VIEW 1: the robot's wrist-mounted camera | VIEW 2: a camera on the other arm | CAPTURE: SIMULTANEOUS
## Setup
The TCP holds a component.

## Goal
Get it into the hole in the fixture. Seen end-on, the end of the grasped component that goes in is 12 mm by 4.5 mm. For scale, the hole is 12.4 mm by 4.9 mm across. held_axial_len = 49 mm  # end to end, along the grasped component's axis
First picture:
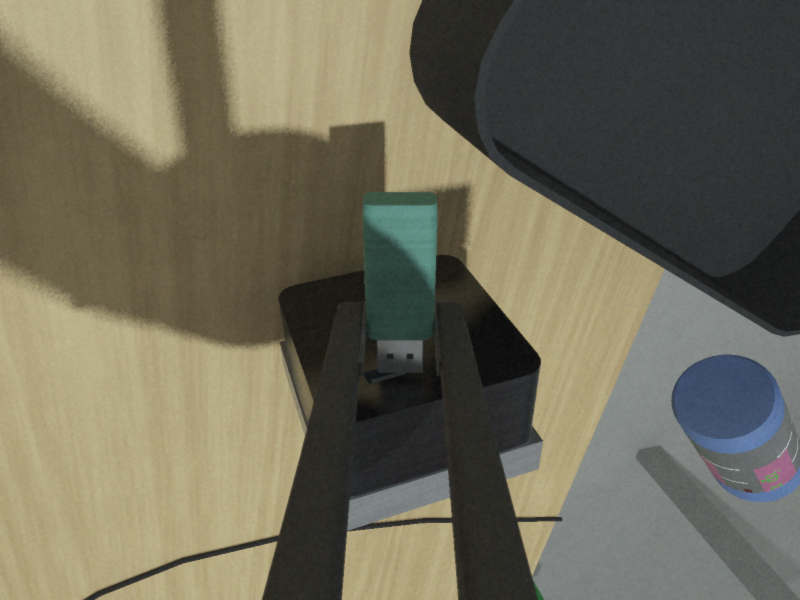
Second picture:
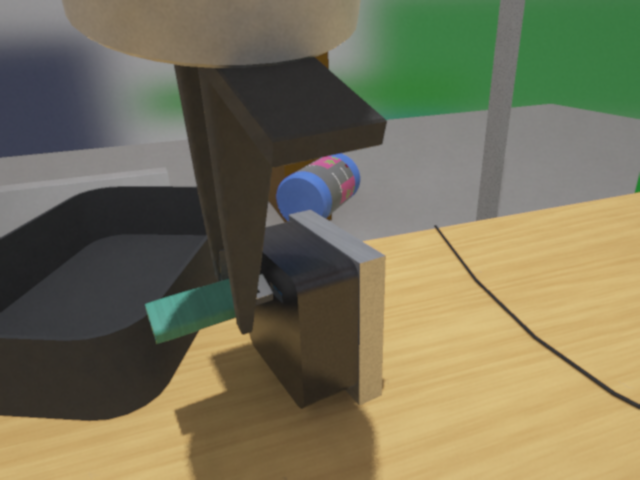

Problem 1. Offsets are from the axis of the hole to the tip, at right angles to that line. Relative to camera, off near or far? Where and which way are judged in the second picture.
Far
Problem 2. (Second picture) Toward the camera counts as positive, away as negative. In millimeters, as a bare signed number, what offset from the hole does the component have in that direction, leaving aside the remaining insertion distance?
-2
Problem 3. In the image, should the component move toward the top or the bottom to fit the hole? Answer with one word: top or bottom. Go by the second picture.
bottom
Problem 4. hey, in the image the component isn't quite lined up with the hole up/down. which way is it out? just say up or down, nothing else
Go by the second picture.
up
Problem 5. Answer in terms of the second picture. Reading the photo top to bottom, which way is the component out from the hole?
Toward the top
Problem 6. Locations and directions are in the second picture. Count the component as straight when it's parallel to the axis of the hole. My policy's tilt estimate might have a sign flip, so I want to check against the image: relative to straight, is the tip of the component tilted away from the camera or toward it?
The tip is tilted toward the camera.
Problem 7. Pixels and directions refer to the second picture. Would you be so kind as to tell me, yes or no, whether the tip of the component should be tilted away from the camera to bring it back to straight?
Yes
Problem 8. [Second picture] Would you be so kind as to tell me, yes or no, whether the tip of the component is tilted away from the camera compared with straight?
No
